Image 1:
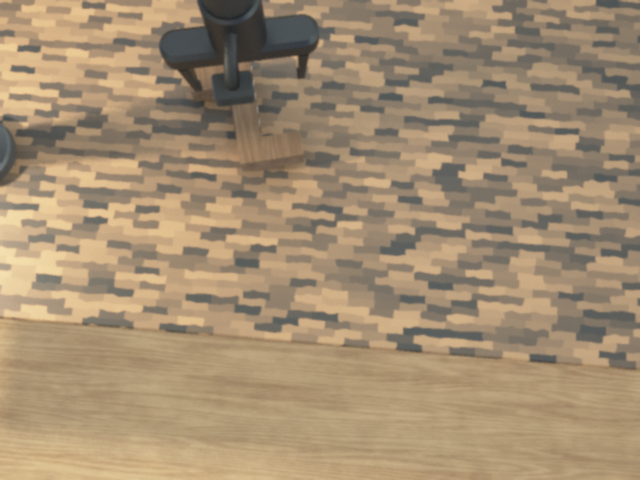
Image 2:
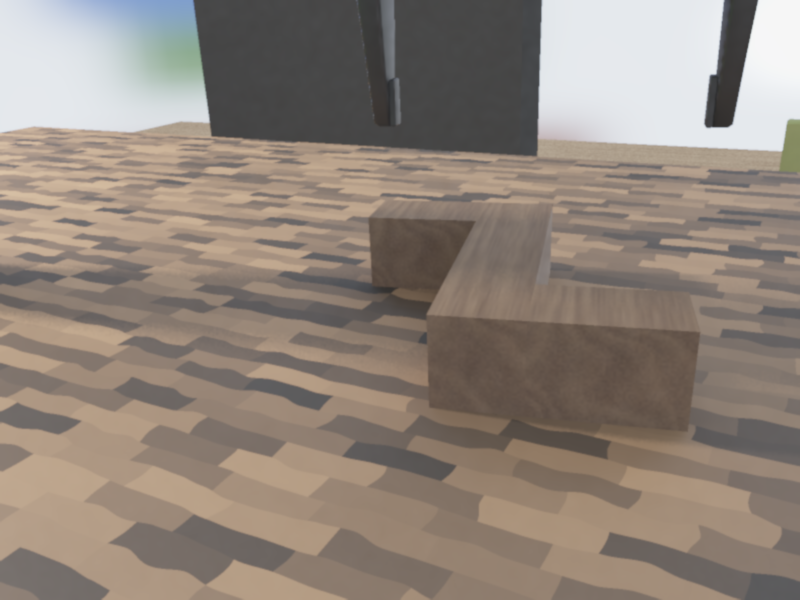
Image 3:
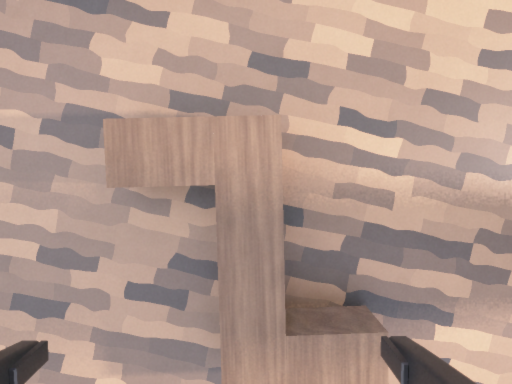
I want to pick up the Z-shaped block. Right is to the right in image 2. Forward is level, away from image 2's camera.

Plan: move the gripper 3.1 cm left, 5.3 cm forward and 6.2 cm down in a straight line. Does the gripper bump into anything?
No.
